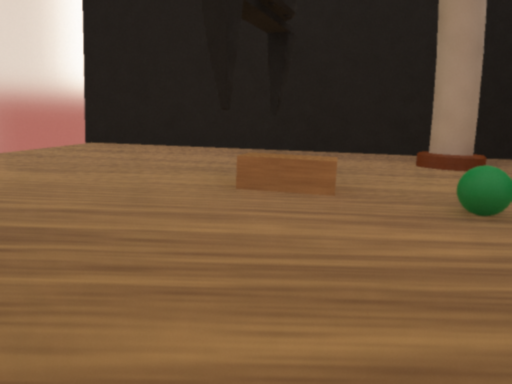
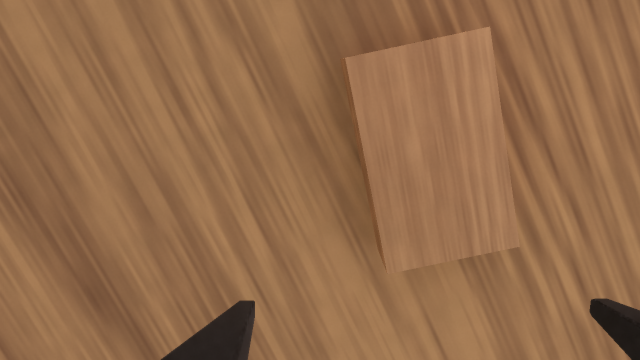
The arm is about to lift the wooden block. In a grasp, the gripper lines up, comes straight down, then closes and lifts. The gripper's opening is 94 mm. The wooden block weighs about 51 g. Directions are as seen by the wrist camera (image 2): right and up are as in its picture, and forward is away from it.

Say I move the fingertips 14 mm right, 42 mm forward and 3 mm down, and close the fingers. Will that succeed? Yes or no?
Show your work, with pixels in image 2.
Open fingertips: (309, 287) and (570, 285)
Their height above the table: 18 mm
Way in: clear.
Between the pads: nothing. They close 5 mm to the side of it.
Answer: No
